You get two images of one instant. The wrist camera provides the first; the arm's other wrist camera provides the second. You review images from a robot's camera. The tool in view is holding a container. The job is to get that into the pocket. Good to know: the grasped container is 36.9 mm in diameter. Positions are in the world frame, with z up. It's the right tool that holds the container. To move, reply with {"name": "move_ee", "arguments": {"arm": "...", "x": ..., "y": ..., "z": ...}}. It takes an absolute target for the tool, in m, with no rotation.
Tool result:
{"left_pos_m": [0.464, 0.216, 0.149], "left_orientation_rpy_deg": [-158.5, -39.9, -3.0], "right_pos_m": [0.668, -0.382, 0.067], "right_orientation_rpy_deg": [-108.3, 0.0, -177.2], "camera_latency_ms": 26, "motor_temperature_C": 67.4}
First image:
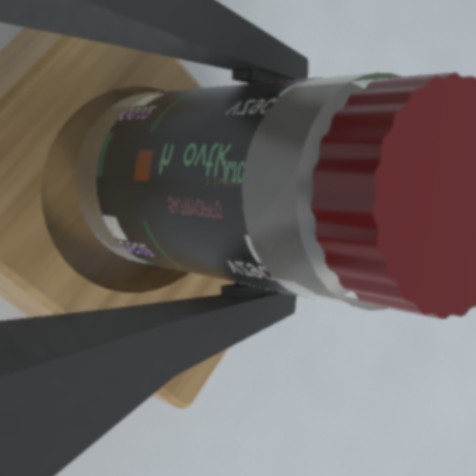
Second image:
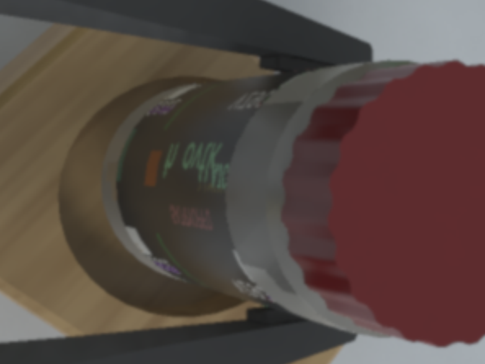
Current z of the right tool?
0.067 m
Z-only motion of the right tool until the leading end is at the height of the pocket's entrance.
{"name": "move_ee", "arguments": {"arm": "right", "x": 0.668, "y": -0.382, "z": 0.066}}
